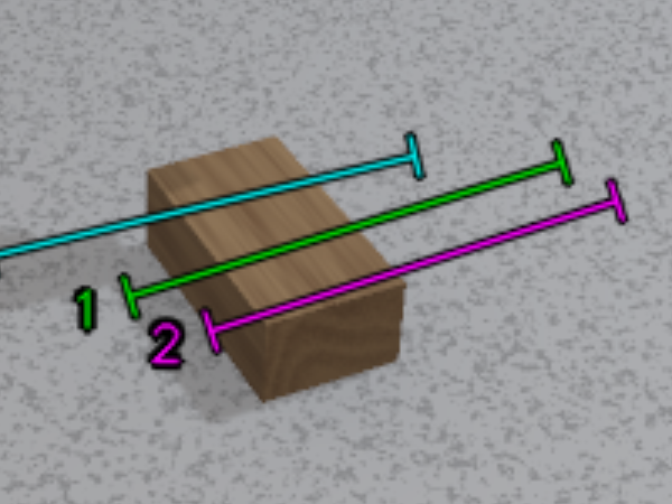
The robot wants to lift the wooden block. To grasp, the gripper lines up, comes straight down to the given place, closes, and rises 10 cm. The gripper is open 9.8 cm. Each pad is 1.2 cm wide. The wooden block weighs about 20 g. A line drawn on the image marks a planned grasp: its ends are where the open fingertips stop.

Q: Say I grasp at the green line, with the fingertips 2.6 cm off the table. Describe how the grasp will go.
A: The fingers miss it, and close on air.
